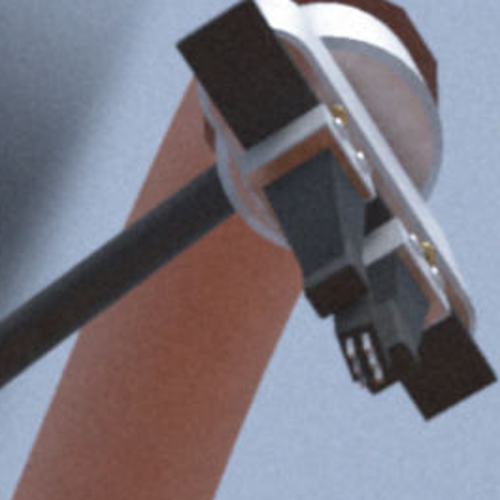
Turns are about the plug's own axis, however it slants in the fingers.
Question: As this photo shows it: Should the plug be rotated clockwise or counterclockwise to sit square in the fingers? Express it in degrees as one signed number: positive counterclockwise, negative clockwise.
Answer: +12.6

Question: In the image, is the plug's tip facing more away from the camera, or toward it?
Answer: Toward

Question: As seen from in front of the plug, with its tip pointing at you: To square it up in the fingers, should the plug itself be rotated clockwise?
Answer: No

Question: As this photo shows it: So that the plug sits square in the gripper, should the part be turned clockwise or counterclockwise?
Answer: Counterclockwise
